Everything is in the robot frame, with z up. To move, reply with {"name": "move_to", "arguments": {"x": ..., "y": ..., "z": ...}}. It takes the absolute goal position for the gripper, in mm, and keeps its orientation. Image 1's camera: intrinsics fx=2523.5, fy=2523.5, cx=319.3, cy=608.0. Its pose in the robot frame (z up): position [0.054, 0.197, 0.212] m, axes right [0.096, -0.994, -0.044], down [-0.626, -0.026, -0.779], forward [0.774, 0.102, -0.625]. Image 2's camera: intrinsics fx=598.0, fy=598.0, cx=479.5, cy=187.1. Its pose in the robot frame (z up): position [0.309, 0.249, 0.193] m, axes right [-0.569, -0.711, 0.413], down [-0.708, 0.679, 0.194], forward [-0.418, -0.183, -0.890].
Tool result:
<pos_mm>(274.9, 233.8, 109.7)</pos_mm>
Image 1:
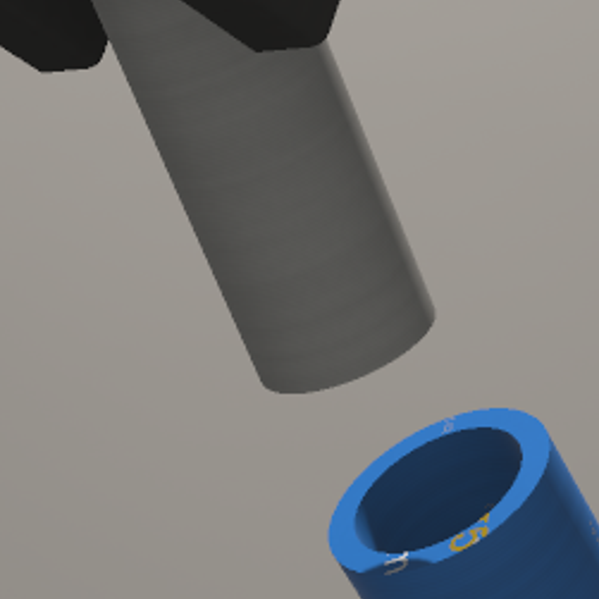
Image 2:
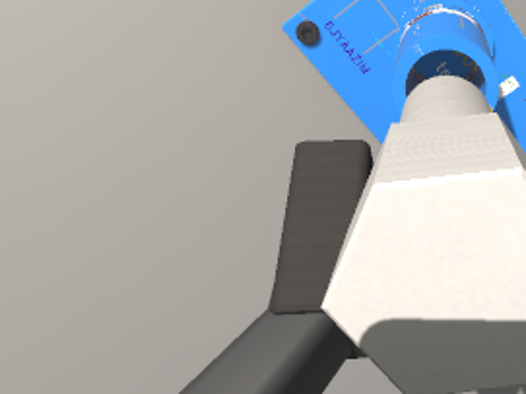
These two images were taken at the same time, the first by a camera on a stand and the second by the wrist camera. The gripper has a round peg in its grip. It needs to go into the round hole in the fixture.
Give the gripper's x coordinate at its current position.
274.9 mm

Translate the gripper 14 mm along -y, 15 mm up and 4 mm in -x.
{"name": "move_to", "arguments": {"x": 270.9, "y": 219.8, "z": 124.7}}
